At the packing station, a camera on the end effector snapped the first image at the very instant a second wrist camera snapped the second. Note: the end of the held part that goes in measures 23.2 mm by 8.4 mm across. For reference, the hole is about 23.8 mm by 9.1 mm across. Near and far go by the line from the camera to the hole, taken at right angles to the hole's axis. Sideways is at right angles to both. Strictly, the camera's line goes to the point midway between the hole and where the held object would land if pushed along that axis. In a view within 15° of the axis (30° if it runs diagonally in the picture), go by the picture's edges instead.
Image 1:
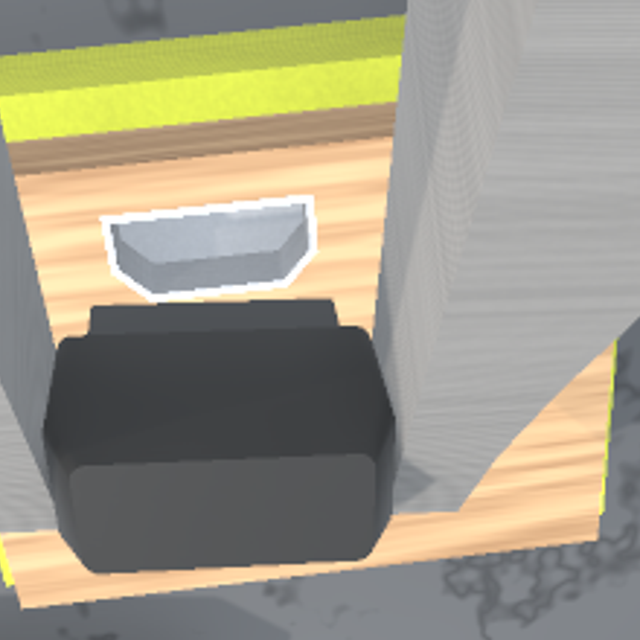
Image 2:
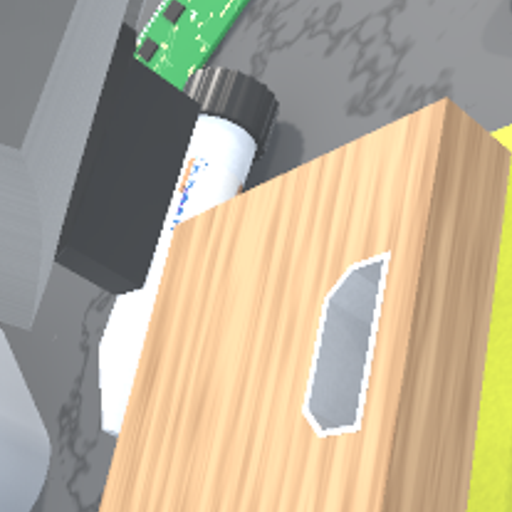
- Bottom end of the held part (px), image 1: [215, 342]
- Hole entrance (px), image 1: [213, 251]
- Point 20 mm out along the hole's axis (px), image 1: [218, 315]
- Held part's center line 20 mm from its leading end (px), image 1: [221, 438]
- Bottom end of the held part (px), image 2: [152, 204]
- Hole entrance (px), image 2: [343, 346]
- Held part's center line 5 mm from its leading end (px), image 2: [117, 182]
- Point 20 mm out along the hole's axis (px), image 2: [232, 277]
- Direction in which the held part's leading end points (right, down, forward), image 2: [0.78, 0.41, 0.48]
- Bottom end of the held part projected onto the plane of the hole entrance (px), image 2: [365, 339]
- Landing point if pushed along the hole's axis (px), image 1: [207, 220]
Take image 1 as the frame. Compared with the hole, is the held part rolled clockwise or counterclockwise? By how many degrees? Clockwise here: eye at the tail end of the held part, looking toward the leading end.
5° clockwise
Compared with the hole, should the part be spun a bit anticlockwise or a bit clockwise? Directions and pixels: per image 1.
anticlockwise
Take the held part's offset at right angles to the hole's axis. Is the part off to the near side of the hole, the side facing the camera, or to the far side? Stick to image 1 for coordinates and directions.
near
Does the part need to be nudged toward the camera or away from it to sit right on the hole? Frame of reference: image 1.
Away from it
